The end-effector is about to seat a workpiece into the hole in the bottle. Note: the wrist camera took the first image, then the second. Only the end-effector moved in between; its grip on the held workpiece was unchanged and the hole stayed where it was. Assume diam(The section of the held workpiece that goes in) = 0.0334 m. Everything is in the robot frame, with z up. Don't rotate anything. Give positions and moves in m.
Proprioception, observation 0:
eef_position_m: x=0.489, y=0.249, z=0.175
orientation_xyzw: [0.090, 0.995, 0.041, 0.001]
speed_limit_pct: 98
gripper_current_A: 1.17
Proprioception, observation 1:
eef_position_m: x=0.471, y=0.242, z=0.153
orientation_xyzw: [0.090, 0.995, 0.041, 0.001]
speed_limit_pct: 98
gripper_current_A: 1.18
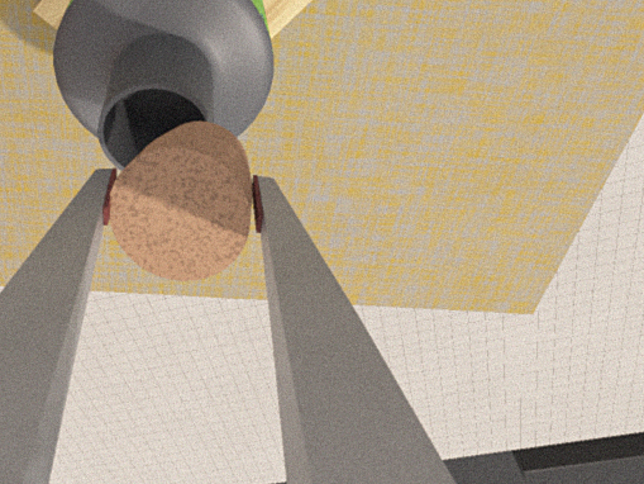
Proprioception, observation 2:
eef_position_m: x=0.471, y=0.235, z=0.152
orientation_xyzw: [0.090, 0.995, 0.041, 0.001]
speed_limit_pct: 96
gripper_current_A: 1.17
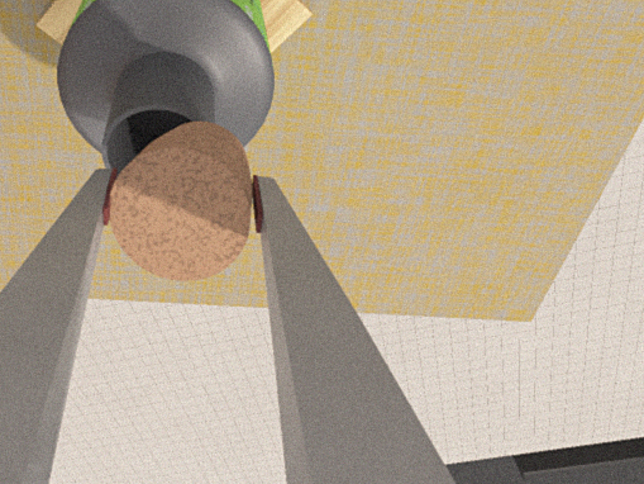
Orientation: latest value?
[0.090, 0.995, 0.041, 0.001]
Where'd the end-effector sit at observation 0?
x=0.489, y=0.249, z=0.175
